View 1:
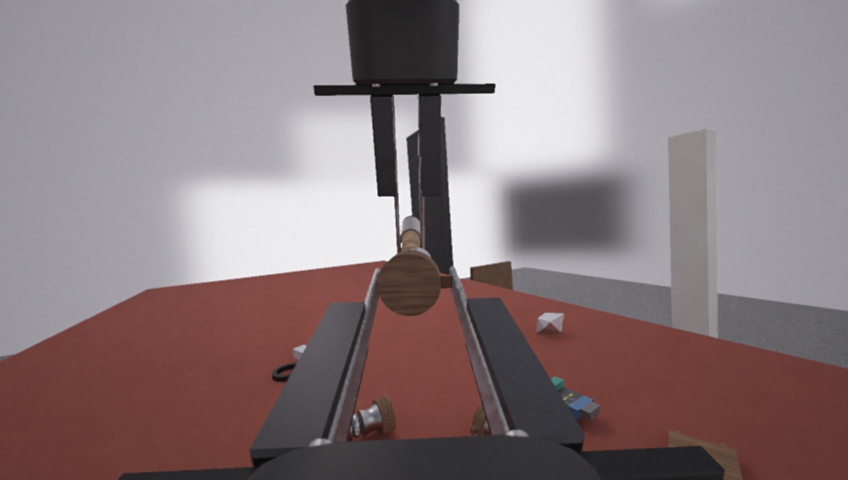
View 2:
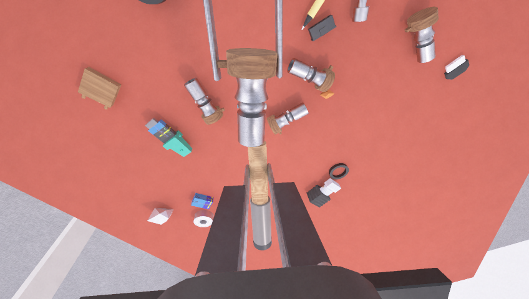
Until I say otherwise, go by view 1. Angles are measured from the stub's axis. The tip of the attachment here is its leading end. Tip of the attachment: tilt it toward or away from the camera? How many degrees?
Toward, 10°
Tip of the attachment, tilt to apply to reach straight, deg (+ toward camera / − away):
10°
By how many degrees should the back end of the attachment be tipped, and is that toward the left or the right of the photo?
4°, toward the right.
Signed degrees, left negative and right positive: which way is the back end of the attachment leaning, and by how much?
-4°
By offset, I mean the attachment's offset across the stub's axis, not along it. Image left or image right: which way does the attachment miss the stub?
Image right
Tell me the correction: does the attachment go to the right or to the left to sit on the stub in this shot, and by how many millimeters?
To the left, 4 millimeters
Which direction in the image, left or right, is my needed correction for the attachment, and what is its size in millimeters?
Left, 4 mm
